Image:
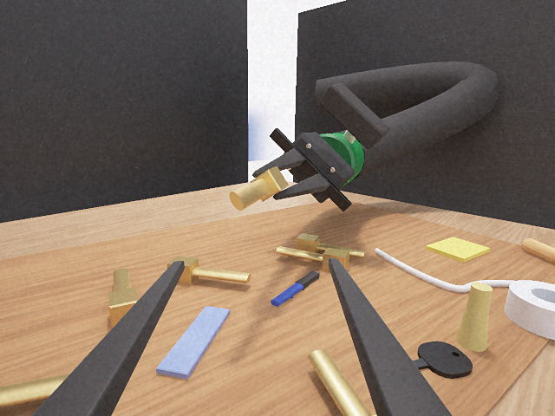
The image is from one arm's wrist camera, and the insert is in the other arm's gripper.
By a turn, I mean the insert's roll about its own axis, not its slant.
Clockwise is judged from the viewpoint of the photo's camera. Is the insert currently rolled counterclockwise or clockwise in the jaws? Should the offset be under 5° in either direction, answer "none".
Clockwise
